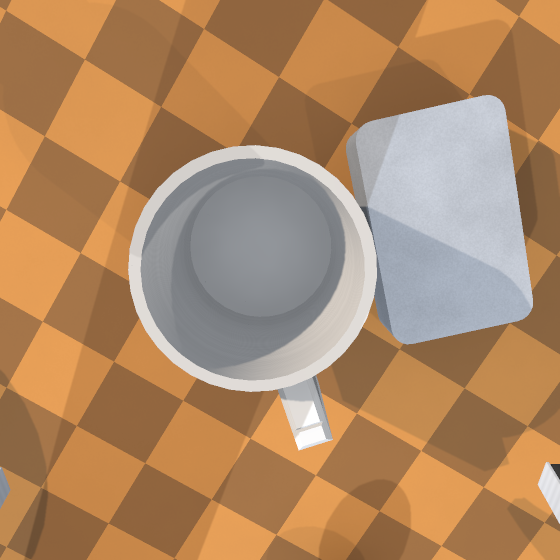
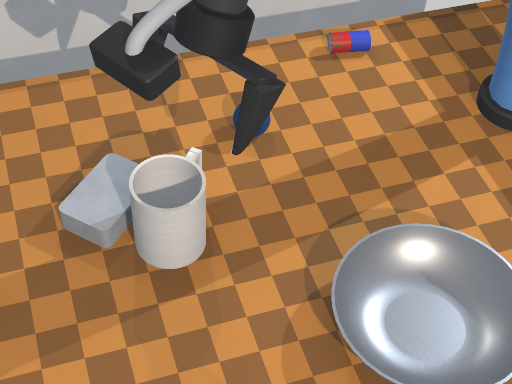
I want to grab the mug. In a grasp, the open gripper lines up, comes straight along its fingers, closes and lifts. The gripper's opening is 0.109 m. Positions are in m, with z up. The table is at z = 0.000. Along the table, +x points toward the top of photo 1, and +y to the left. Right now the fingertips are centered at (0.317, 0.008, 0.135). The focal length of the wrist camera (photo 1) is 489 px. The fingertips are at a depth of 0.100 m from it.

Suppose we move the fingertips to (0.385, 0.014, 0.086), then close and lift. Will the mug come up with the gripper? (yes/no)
no

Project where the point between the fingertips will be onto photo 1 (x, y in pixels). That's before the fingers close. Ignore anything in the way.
(252, 158)

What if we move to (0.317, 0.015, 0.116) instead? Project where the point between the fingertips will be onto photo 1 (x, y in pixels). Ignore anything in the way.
(247, 433)

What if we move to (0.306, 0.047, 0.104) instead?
(129, 453)
